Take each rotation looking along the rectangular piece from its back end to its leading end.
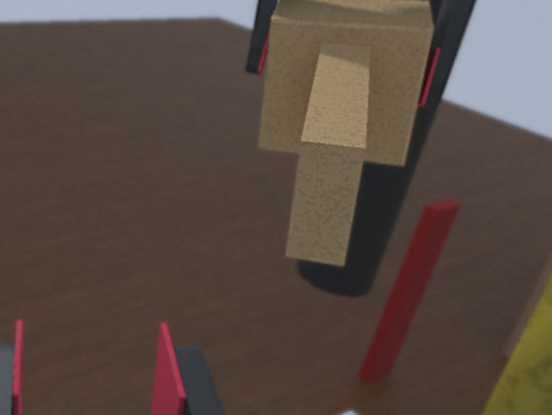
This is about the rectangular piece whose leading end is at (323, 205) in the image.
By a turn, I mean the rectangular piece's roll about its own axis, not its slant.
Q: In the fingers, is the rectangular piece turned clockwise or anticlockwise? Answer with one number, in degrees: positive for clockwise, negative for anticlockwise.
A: 8
